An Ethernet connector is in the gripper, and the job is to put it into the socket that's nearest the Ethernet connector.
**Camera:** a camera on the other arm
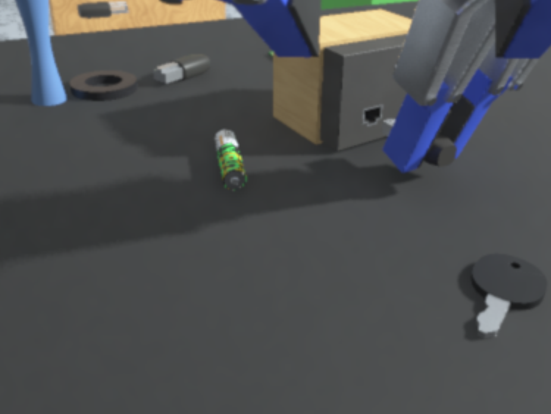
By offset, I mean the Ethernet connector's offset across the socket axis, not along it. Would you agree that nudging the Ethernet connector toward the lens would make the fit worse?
Yes
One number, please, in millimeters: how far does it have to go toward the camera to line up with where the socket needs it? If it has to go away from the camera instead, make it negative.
-4 mm
